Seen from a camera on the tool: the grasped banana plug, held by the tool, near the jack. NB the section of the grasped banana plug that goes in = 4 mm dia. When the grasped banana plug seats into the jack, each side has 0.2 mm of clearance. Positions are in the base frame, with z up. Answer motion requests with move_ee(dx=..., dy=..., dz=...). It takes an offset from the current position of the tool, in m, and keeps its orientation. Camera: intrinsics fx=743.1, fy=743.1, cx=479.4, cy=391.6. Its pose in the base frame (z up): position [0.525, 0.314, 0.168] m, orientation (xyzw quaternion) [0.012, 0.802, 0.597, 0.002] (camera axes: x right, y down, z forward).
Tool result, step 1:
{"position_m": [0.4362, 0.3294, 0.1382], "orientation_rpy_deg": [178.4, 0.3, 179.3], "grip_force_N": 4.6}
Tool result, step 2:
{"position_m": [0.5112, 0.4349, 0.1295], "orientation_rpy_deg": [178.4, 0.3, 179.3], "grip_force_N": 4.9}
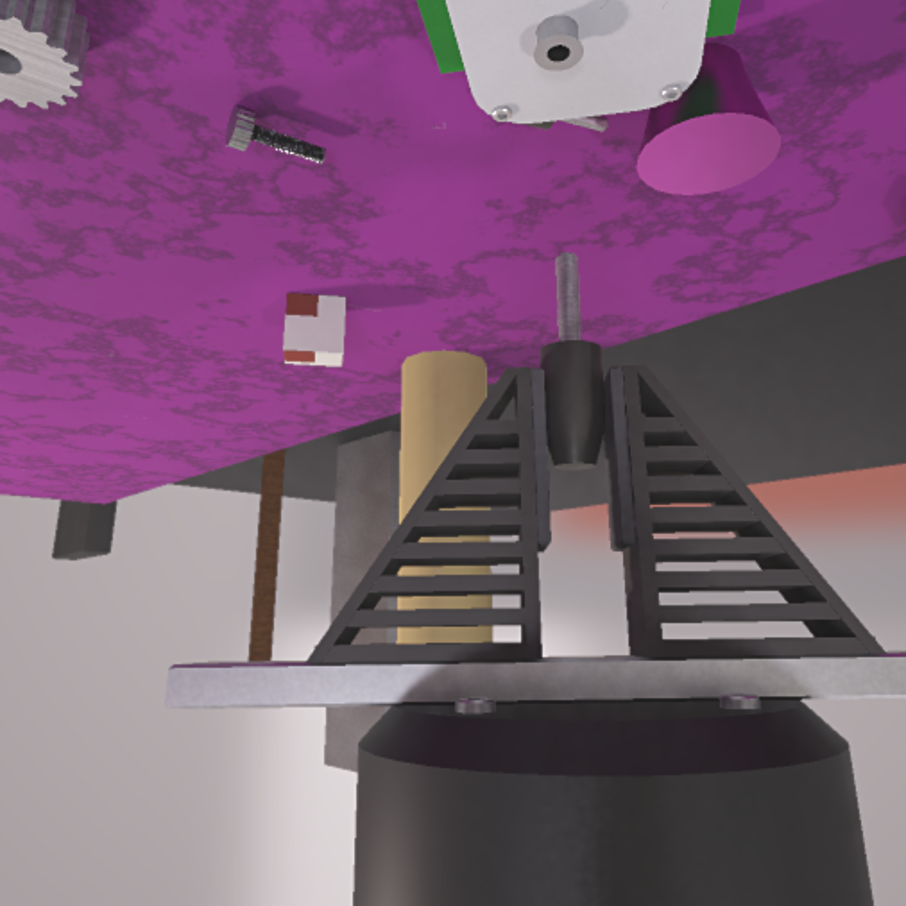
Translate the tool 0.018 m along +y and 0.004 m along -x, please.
move_ee(dx=-0.0040, dy=0.0180, dz=0.0000)
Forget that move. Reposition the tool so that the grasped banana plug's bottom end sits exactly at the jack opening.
move_ee(dx=0.0001, dy=-0.0038, dz=-0.0410)
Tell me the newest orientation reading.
[178.4, 0.3, 179.3]
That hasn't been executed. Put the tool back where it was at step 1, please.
move_ee(dx=-0.0750, dy=-0.1055, dz=0.0087)
